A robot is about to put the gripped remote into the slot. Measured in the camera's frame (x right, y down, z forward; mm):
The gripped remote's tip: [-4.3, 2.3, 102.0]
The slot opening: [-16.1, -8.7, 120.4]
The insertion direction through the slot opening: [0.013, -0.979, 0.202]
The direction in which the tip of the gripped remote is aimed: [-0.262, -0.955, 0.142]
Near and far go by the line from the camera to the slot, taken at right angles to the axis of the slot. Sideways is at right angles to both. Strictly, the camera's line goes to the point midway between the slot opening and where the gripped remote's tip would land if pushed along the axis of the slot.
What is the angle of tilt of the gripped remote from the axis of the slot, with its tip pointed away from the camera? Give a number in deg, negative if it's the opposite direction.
-2

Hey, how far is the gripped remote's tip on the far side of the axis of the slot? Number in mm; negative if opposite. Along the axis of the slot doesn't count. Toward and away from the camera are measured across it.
-16.9

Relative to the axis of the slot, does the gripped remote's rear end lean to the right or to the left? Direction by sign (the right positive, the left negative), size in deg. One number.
16

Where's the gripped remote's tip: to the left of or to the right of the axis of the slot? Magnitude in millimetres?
right, 10.4 mm
